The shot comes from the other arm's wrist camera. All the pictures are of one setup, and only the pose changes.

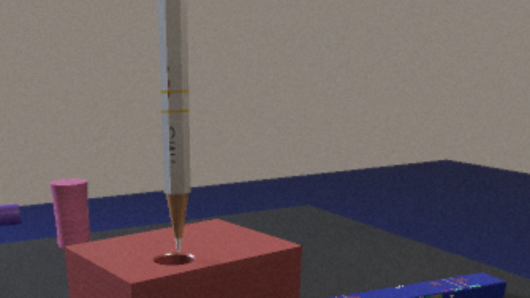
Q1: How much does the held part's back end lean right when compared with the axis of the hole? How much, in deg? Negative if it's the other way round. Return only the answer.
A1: 0
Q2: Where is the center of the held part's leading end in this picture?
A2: [179, 252]
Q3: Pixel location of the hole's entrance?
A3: [174, 258]
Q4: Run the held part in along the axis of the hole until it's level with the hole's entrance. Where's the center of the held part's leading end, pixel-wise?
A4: [179, 258]

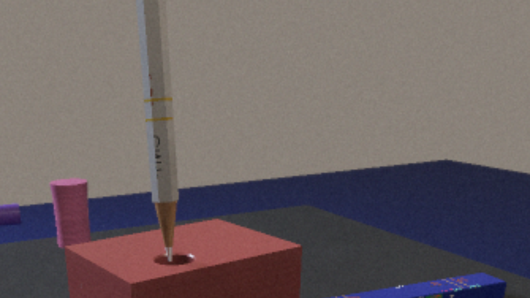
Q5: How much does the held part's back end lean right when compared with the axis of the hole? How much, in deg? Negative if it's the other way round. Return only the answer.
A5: -2
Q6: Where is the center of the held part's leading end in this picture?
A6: [170, 261]
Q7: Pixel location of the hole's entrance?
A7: [174, 258]
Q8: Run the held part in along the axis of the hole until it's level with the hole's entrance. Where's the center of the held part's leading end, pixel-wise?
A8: [170, 261]

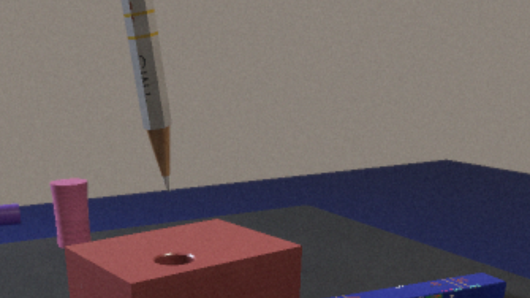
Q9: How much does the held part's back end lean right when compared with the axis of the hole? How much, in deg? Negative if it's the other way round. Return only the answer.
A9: -7
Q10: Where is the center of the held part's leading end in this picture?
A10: [168, 190]
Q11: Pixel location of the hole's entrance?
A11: [174, 258]
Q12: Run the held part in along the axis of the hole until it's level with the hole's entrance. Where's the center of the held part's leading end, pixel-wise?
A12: [171, 263]
